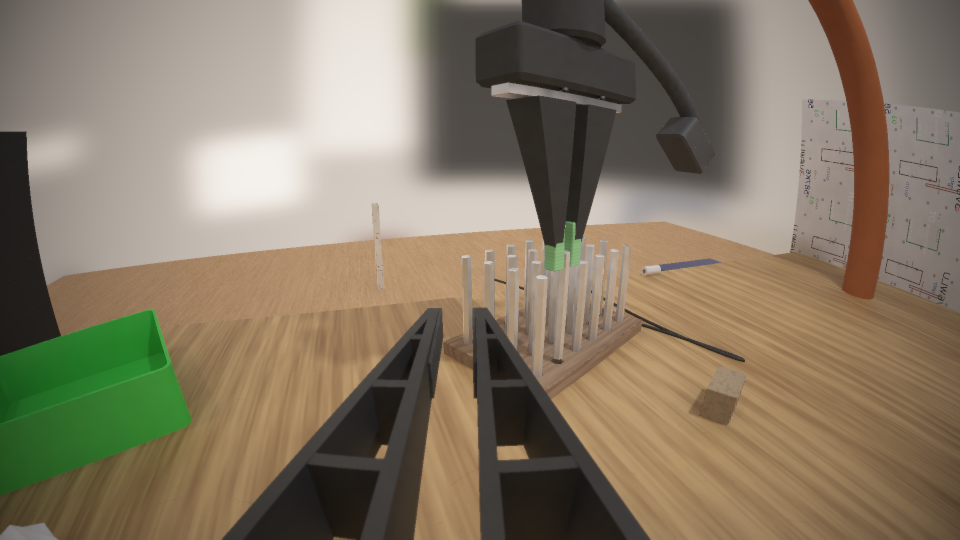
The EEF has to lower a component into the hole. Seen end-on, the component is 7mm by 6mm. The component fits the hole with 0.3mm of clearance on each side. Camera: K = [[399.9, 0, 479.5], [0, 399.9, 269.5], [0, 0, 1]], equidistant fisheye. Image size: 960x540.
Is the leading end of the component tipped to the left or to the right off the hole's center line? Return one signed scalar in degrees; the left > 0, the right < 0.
0
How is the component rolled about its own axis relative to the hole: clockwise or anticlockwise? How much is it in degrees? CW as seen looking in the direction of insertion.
Hard to tell from this view: somewhere between 17° clockwise and 28° anticlockwise. A closer look or another angle would help.
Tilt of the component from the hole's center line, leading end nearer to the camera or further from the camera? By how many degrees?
0°
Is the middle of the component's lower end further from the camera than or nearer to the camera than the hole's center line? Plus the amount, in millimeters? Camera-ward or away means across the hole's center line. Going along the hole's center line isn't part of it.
0 mm
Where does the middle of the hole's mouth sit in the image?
(557, 360)
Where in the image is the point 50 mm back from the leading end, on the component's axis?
(562, 286)
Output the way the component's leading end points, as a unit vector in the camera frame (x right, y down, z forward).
[0.01, 0.96, 0.29]
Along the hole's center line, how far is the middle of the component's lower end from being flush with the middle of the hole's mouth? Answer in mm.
2 mm
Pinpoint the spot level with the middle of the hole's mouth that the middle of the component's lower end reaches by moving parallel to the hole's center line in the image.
(557, 360)
